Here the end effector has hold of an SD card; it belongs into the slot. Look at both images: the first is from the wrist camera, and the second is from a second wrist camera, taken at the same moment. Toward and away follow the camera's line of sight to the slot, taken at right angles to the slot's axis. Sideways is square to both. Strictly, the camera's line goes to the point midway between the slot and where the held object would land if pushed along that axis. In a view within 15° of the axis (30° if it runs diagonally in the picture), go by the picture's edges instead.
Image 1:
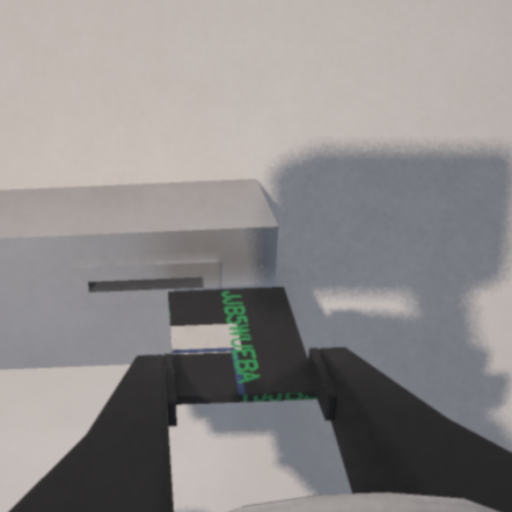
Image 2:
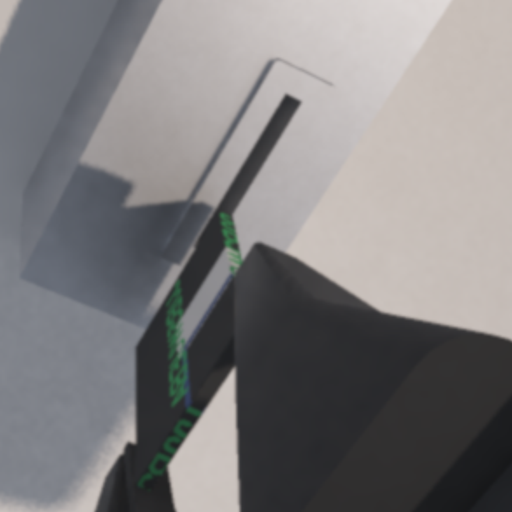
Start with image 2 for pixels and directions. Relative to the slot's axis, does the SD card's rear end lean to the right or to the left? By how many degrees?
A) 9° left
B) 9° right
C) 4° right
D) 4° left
D

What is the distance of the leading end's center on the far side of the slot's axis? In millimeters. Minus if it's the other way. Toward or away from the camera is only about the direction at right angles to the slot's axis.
11

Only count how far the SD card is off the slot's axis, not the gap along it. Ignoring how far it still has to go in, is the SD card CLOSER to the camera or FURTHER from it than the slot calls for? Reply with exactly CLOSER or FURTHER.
FURTHER

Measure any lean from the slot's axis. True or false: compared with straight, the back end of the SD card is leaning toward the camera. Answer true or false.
true

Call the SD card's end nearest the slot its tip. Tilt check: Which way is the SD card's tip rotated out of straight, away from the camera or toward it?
The tip is rotated 4° away from the camera.
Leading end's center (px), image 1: (225, 292)
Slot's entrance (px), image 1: (146, 284)
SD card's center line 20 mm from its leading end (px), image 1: (237, 353)
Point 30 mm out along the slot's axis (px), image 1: (147, 366)
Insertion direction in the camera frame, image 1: [-0.01, -0.50, 0.86]
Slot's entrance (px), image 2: (245, 177)
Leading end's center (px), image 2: (182, 282)
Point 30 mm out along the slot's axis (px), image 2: (294, 287)
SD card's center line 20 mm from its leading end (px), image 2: (188, 357)
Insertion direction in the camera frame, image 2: [-0.01, -0.50, 0.86]
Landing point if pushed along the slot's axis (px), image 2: (179, 272)
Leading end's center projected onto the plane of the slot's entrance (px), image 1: (224, 285)
